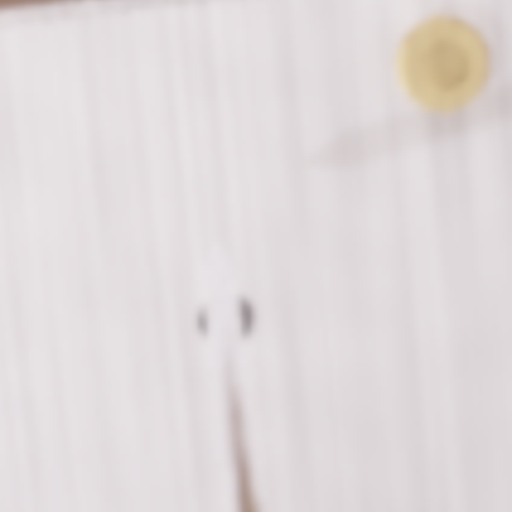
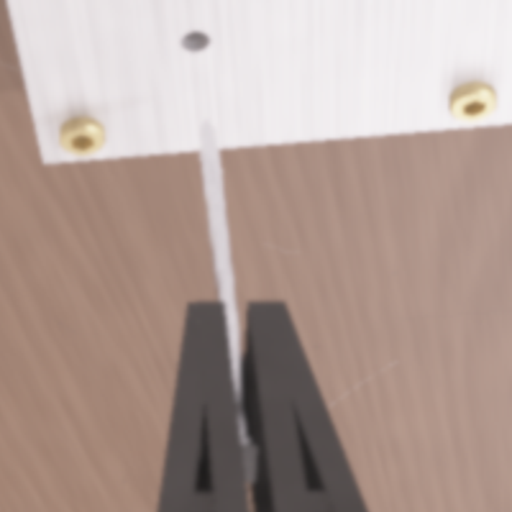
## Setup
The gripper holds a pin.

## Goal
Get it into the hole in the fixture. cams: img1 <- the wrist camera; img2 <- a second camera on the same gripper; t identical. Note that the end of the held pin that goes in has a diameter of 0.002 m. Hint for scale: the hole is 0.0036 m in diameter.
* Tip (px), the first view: (215, 249)
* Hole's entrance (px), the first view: (226, 319)
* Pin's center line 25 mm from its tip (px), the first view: (240, 466)
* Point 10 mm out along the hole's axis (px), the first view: (236, 341)
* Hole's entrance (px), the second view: (195, 41)
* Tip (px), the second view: (205, 119)
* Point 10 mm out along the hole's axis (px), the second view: (199, 109)
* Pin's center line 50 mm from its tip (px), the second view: (234, 377)
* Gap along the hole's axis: 7.1 mm
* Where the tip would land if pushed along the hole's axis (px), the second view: (203, 72)
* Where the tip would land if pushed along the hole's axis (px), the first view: (209, 236)
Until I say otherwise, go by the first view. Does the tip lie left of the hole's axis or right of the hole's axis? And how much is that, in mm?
Left, 1.2 mm
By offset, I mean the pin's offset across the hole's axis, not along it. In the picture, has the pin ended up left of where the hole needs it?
Yes
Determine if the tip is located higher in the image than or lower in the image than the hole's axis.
Higher
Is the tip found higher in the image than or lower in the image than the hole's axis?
Higher
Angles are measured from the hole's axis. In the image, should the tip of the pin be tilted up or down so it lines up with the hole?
down
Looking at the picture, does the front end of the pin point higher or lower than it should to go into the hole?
higher
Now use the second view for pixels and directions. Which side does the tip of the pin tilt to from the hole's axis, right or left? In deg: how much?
Left, 1°
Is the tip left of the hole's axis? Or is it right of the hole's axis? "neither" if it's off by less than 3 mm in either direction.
neither
